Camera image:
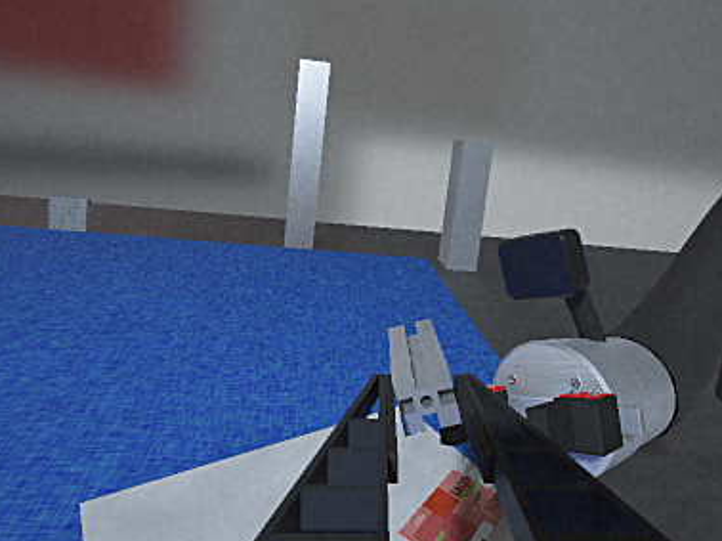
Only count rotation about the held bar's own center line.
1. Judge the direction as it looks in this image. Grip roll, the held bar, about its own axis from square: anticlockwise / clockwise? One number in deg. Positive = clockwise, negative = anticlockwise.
-13
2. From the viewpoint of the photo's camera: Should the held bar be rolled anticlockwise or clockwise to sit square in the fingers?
Clockwise
